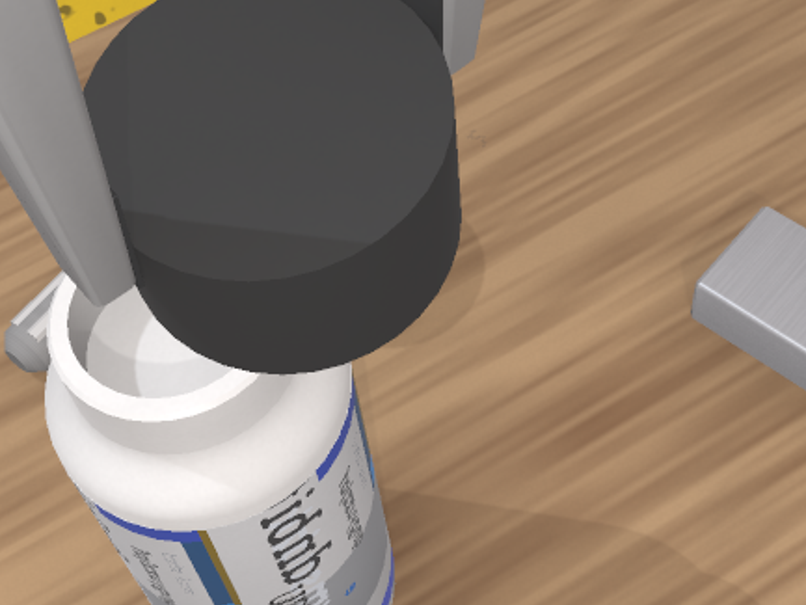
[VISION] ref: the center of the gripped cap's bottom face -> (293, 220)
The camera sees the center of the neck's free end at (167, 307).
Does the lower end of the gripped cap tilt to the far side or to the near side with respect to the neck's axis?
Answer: far side
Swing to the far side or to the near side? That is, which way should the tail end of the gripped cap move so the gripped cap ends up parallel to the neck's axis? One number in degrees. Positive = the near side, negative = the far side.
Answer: -6
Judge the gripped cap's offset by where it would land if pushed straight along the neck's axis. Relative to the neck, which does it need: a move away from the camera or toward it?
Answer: away
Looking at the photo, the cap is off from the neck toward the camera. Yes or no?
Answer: Yes
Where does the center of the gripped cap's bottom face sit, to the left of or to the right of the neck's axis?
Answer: right
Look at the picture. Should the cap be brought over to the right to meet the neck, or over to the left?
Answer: left
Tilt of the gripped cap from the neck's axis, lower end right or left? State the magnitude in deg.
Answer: 1° right
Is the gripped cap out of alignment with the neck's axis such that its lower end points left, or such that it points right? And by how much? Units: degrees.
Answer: 1° right
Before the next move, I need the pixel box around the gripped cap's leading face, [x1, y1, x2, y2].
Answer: [128, 84, 459, 374]
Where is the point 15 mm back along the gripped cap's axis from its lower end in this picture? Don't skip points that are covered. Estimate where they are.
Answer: (275, 154)
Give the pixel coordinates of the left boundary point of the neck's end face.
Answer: (52, 345)
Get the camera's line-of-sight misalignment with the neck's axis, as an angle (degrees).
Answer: 35
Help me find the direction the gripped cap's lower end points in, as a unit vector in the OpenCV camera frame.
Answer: [0.08, 0.49, 0.87]
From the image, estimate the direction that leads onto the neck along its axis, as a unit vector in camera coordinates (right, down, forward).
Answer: [0.09, 0.57, 0.81]
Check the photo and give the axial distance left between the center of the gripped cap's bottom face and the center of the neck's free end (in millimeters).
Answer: 21.6
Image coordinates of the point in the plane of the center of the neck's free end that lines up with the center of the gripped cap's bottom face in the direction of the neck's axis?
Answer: (316, 314)
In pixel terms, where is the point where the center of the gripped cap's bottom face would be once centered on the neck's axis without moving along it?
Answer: (129, 215)
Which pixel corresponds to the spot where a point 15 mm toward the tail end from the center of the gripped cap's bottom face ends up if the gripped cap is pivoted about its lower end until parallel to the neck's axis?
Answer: (274, 143)
